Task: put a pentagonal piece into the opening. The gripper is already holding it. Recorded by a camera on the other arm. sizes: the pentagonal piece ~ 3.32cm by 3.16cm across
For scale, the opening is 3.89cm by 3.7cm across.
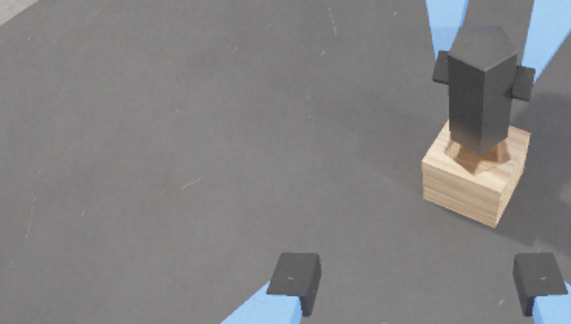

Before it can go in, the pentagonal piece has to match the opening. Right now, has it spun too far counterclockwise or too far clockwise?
counterclockwise
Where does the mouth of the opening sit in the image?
(477, 146)
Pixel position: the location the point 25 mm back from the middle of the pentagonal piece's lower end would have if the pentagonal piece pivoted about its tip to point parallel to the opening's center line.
(480, 102)
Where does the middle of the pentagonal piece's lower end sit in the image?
(478, 131)
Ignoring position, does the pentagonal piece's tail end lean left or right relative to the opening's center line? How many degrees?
left, 1 degree
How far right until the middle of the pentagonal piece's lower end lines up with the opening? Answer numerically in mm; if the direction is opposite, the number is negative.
0.5
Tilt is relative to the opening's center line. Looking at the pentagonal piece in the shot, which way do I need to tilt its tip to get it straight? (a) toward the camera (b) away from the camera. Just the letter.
a
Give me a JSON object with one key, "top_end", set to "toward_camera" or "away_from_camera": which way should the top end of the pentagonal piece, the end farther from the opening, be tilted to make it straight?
{"top_end": "away_from_camera"}
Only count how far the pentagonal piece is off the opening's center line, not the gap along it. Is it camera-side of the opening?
No.
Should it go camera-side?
Yes.
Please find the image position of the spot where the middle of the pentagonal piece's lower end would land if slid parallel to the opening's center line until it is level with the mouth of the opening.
(477, 143)
